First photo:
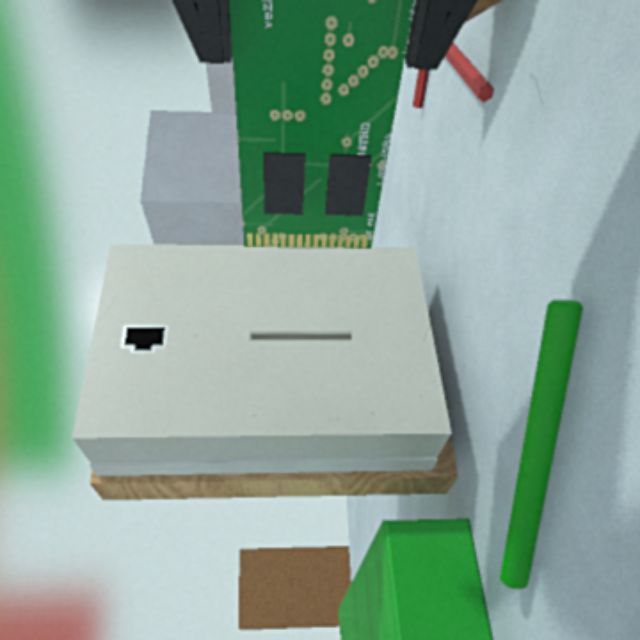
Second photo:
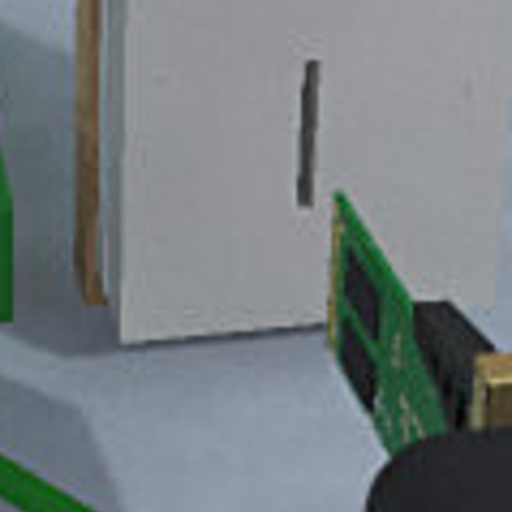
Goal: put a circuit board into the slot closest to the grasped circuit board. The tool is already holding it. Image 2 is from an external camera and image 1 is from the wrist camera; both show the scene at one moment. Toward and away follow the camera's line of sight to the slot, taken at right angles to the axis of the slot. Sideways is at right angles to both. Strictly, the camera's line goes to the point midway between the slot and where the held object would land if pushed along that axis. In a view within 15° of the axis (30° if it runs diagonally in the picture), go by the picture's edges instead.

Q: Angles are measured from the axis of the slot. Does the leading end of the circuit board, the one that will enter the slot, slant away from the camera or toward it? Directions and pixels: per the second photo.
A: toward
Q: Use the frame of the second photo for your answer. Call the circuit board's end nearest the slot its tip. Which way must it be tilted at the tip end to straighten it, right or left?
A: right
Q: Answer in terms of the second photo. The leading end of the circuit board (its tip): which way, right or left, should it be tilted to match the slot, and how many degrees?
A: Right, 5°
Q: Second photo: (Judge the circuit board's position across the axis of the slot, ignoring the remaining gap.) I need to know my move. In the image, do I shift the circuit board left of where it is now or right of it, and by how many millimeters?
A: Right of it, 6 mm
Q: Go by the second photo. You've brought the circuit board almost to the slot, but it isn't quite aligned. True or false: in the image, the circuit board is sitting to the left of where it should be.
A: True
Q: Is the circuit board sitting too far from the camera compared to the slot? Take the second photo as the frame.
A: No
